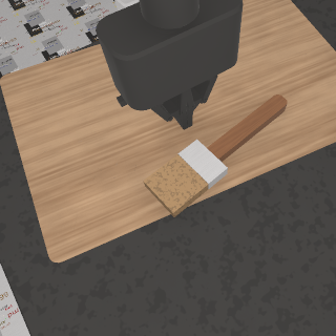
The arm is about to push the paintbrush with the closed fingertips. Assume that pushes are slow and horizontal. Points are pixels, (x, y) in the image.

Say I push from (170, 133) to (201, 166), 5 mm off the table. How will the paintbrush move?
It slides, and turns counterclockwise by about 20° (seen from above).
